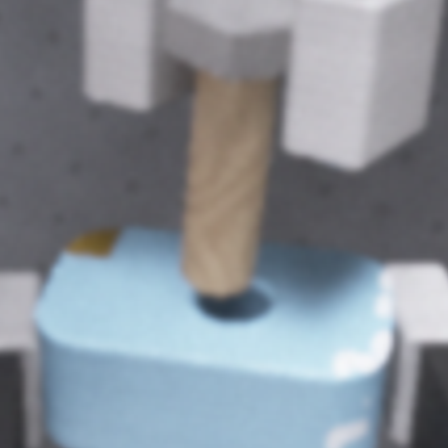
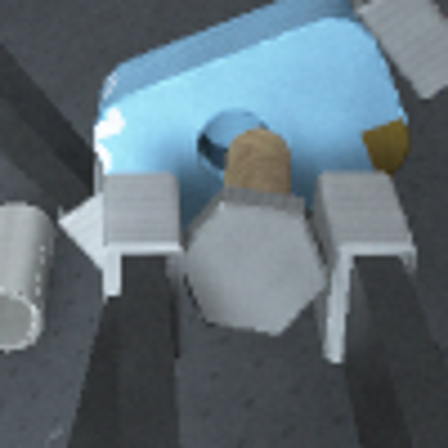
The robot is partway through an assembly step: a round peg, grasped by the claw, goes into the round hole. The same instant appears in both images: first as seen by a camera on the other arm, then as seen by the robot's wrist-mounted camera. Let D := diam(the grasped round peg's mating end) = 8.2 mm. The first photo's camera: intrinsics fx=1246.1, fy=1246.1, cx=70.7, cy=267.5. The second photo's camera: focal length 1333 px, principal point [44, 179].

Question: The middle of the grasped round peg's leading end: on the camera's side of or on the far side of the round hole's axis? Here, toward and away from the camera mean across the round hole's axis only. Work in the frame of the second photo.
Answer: far side
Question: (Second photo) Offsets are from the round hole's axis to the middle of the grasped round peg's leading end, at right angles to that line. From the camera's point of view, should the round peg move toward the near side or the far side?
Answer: Toward the near side.
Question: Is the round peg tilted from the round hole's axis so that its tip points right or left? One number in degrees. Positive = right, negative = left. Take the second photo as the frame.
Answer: 5
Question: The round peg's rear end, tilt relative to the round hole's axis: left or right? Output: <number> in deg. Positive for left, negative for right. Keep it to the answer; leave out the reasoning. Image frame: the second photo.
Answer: 5
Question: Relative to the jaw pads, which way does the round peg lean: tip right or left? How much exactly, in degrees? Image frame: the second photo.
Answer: right, 7°
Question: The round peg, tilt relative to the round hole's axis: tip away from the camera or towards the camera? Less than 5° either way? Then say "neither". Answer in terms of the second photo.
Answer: neither
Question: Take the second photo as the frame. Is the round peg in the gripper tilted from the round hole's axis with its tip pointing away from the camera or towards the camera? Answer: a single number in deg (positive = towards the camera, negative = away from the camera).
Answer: -1
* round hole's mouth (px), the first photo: [233, 298]
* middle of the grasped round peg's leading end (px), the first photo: [216, 271]
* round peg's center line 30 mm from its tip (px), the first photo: [243, 30]
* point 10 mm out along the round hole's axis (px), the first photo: [235, 222]
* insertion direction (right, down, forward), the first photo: [0.05, 0.83, 0.56]
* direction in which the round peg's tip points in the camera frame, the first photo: [-0.02, 0.79, 0.61]
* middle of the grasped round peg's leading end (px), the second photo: [258, 158]
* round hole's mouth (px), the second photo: [234, 144]
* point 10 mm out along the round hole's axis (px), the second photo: [238, 172]
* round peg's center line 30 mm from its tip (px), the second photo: [252, 255]
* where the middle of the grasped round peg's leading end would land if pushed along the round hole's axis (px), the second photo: [257, 153]
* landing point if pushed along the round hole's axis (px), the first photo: [216, 284]
